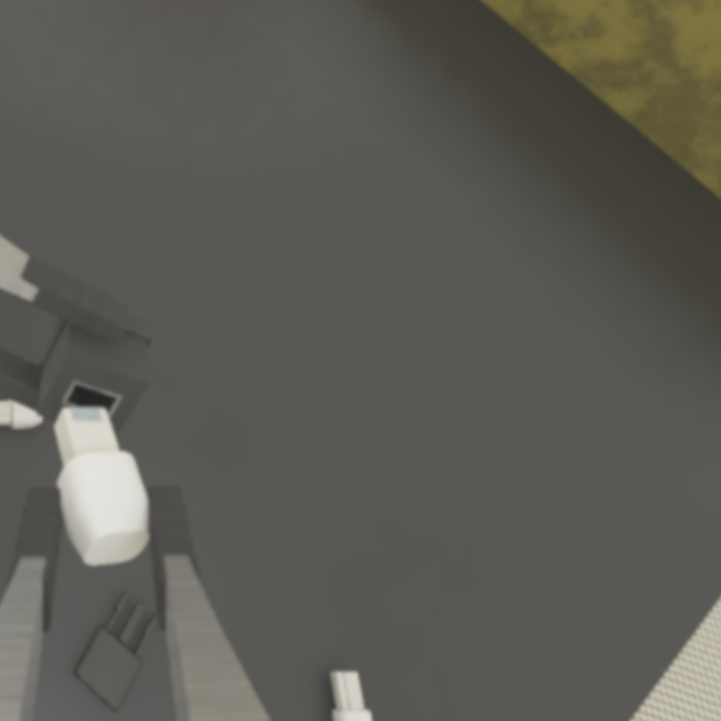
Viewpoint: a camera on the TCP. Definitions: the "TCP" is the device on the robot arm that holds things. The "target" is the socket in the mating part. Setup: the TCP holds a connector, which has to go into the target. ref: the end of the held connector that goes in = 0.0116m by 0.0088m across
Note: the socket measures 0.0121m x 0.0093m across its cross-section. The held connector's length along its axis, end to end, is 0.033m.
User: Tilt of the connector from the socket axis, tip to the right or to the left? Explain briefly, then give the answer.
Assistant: Tip at [79, 416]
30 mm back along its center line: [113, 534]
If it were straight, that would be at [71, 530]
The difference has a component of 41.7 px to the right
At about 4.74 px/mm, that's 41.7 / 4.74 = 8.8 mm
Its tail end leans asin(8.8 / 30) = 17° that way, so its tip points to the left
Final answer: left

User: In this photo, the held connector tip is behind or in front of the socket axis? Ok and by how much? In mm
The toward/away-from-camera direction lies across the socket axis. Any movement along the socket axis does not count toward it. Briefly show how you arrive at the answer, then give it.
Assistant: Tip at [79, 416], socket at [91, 399]
Gap along the axis ≈ 5.3 mm
Pushed straight in, it lands at [81, 400]
Its miss has a component of 1.5 px away from the viewer
Scale that way ≈ 2.87 px/mm
Offset = 1.5 / 2.87 = 0.5 mm
Final answer: 0.5 mm behind

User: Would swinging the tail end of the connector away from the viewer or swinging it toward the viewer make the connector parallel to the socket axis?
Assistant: toward

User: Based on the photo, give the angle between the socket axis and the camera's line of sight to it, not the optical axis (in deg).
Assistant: 46
